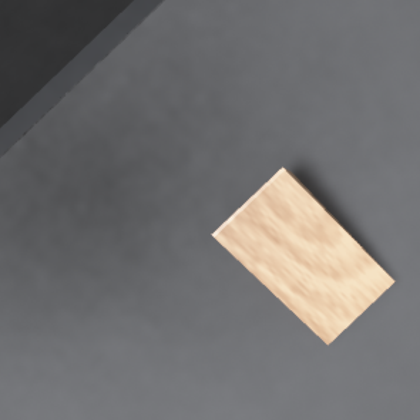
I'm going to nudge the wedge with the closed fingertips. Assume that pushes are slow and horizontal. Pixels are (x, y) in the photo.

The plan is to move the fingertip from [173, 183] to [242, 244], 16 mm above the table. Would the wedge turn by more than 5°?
Yes
